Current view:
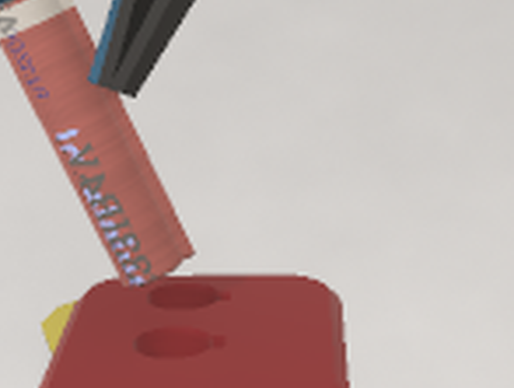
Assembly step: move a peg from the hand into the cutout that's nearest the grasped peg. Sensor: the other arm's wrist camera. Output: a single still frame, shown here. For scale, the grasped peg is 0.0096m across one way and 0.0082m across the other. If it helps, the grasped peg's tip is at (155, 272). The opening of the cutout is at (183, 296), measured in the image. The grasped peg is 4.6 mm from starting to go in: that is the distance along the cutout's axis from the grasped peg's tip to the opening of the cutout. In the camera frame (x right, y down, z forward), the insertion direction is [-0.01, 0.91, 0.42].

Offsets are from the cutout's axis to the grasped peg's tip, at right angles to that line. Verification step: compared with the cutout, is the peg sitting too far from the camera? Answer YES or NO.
NO
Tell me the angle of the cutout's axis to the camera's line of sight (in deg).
69
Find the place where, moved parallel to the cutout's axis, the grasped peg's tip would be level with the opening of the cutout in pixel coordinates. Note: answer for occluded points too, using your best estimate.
(157, 307)
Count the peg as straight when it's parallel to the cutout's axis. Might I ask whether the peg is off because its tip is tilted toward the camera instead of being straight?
Yes
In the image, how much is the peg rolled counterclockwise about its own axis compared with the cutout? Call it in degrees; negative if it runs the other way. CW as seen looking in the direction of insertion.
12
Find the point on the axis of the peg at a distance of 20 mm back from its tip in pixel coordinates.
(79, 122)
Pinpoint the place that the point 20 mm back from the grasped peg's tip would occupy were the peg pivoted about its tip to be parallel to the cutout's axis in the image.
(144, 110)
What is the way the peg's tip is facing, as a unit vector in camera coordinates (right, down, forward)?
[0.37, 0.84, 0.39]
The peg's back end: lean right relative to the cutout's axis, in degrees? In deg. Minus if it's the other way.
-22
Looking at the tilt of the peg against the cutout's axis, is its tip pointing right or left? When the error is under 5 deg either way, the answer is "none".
right
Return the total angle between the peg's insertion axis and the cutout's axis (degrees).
23
